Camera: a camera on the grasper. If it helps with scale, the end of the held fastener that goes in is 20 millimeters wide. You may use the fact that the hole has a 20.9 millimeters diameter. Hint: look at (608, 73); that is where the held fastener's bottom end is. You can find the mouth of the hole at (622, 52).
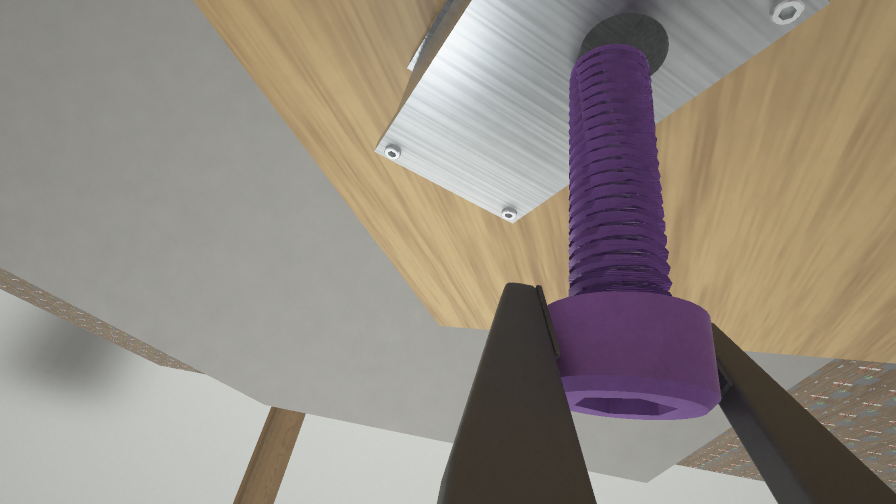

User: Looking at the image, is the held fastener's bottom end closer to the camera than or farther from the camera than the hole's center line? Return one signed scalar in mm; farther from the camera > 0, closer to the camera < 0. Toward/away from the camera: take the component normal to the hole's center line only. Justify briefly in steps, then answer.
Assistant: Tip at (608, 73), hole at (622, 52)
Gap along the axis ≈ 1.2 mm
Pushed straight in, it lands at (608, 70)
Its miss has a component of 16.6 px farther from the camera
Scale that way ≈ 3.39 px/mm
Offset = 16.6 / 3.39 = 4.9 mm
Final answer: 4.9
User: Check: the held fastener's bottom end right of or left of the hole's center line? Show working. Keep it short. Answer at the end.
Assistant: Tip at (608, 73), hole at (622, 52)
Gap along the axis ≈ 1.2 mm
Pushed straight in, it lands at (608, 70)
Its miss has a component of 13.2 px left
Scale that way ≈ 4.18 px/mm
Offset = 13.2 / 4.18 = 3.2 mm
Final answer: left
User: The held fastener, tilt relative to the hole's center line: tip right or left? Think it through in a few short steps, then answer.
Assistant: Tip at (608, 73)
50 mm back along its center line: (616, 243)
If it were straight, that would be at (599, 231)
The difference has a component of 16.9 px right
At about 5.08 px/mm, that's 16.9 / 5.08 = 3.3 mm
Its back end leans asin(3.3 / 50) = 4° that way, so its tip points left
Final answer: left
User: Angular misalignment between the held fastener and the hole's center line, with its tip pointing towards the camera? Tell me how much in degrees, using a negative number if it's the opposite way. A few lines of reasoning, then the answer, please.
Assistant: Tip at (608, 73)
50 mm back along its center line: (616, 243)
If it were straight, that would be at (599, 231)
The difference has a component of 12.6 px farther from the camera
At about 2.7 px/mm, that's 12.6 / 2.7 = 4.7 mm
Its back end leans asin(4.7 / 50) = 5° that way, so its tip points closer to the camera
Final answer: 5
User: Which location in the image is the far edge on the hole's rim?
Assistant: (620, 87)
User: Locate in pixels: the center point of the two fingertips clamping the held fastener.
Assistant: (607, 309)
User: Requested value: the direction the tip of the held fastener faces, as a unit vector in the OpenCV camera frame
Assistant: [0.13, -0.89, 0.44]
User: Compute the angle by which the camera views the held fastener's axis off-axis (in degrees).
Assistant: 43°
